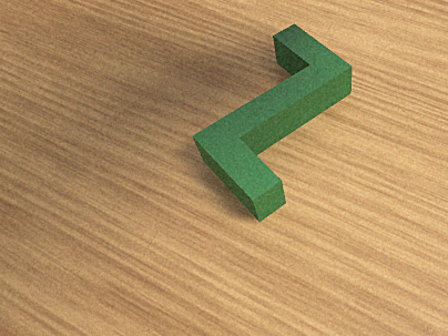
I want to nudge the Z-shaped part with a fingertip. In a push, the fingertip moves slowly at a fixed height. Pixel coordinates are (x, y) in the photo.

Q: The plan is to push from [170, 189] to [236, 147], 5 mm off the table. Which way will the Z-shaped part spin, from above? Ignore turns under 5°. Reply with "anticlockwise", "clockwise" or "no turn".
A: no turn
